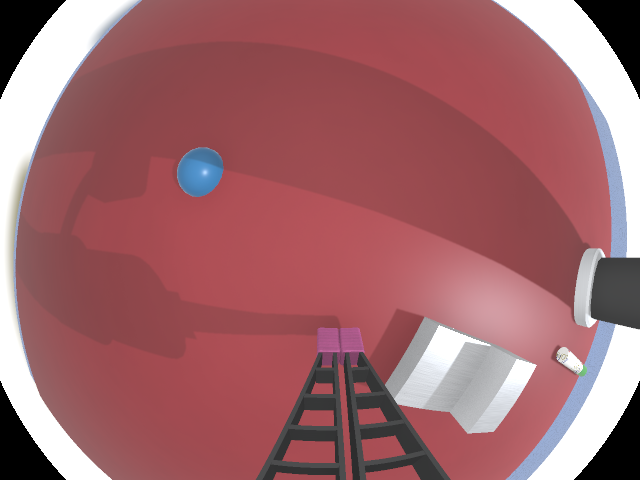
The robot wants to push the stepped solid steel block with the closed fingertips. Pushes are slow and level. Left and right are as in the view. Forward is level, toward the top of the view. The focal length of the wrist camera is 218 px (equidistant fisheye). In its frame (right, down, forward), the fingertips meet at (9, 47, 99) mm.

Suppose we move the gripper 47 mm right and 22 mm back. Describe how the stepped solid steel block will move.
It slides along with almost no turn.
